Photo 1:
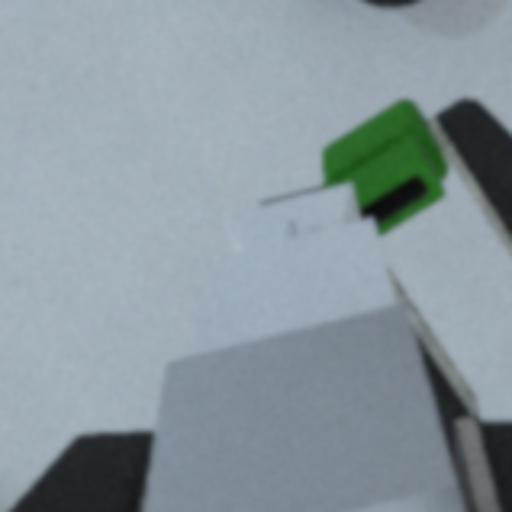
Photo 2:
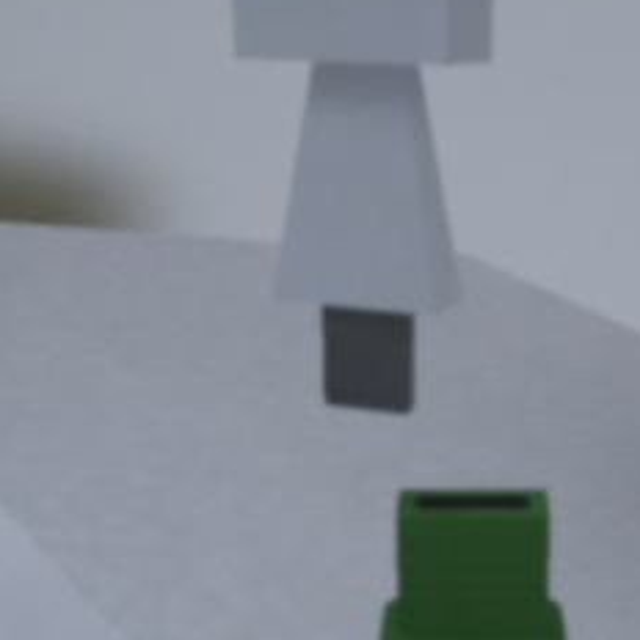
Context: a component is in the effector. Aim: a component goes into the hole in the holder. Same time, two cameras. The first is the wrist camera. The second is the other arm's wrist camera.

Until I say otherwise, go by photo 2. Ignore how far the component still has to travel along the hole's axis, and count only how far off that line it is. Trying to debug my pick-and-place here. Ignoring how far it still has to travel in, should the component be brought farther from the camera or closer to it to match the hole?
Closer

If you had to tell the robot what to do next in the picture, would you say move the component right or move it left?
I'd say move it right.

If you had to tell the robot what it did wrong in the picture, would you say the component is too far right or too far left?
I'd say it's too far left.

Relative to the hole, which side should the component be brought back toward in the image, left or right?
Right
